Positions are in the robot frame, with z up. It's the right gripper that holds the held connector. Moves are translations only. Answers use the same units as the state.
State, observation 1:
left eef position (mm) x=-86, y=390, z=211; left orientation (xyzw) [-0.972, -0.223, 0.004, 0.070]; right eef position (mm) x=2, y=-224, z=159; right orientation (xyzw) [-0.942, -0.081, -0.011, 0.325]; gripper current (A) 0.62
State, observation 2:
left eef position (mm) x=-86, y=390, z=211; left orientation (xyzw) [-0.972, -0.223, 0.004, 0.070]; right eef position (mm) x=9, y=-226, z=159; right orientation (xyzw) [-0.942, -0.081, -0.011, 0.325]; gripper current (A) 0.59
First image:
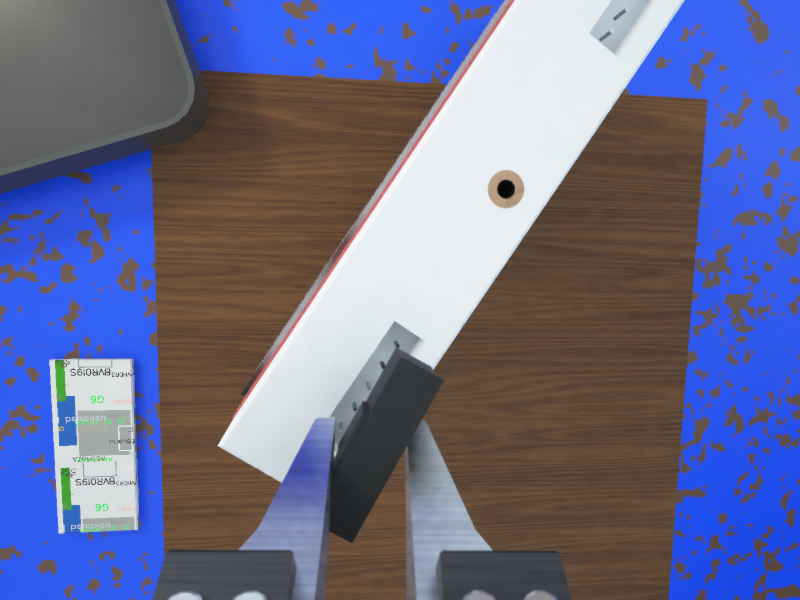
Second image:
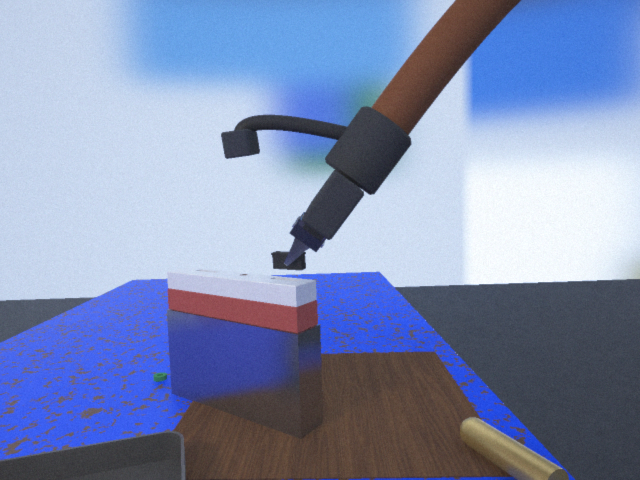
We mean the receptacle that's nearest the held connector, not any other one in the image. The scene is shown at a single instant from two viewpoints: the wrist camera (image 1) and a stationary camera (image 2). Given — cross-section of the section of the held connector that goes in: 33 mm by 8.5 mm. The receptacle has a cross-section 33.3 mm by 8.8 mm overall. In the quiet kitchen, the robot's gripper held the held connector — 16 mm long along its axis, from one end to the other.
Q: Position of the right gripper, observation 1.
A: x=2, y=-224, z=159
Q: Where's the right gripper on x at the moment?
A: 9
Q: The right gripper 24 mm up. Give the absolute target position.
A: x=9, y=-226, z=183
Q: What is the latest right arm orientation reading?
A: [-0.942, -0.081, -0.011, 0.325]
